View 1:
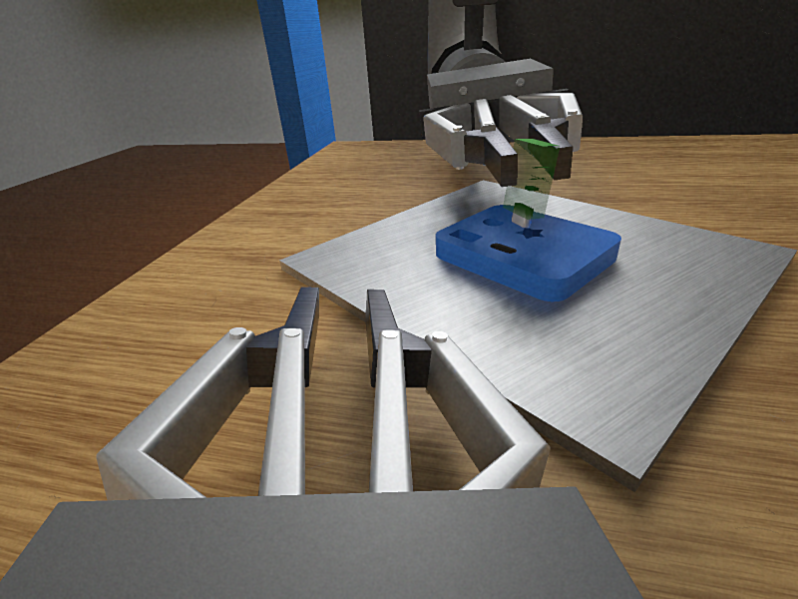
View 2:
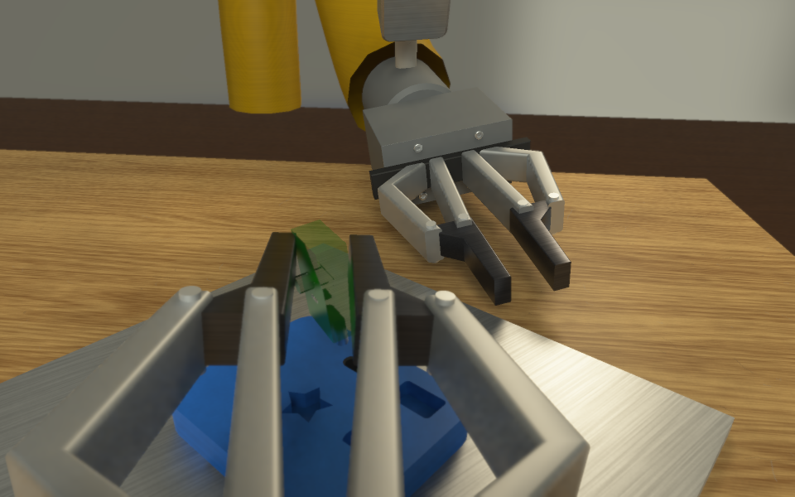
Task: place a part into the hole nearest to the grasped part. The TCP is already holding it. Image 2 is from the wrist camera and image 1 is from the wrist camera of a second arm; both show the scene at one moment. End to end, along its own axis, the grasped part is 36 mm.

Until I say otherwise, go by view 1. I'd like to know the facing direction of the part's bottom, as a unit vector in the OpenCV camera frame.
[-0.05, 0.88, 0.48]
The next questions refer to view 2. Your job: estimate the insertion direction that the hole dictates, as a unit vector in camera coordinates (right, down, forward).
[-0.01, 0.90, 0.44]
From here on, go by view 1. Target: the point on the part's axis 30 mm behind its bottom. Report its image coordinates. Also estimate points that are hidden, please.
(534, 155)
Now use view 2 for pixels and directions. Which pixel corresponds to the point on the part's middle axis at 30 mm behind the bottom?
(320, 252)
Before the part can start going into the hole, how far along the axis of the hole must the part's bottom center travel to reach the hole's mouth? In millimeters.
12 mm
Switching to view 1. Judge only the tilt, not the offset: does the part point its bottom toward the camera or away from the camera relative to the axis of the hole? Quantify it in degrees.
Toward, 5°
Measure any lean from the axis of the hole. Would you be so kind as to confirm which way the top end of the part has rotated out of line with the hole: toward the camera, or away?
Away
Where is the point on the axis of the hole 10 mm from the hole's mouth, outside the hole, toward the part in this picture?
(504, 228)
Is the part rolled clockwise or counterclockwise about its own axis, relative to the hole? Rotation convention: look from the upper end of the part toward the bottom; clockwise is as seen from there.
Clockwise
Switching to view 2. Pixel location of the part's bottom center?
(337, 336)
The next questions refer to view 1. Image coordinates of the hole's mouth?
(503, 248)
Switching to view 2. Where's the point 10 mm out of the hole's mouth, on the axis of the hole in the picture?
(360, 340)
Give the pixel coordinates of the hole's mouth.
(360, 366)
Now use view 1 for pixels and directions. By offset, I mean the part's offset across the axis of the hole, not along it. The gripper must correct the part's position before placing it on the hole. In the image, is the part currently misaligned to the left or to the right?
To the right
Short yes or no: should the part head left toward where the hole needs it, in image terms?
Yes
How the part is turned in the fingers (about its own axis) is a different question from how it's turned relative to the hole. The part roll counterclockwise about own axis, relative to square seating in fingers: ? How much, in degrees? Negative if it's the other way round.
25
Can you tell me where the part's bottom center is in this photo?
(520, 224)
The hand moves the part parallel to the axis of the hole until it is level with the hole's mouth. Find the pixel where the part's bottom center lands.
(518, 247)
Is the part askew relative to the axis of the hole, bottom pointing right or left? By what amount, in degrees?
Left, 6°
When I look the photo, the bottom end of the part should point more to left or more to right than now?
right
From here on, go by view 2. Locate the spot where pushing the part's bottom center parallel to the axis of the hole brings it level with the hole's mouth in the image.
(338, 367)
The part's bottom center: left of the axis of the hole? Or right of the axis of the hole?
Left
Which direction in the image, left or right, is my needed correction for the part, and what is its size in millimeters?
Right, 7 mm
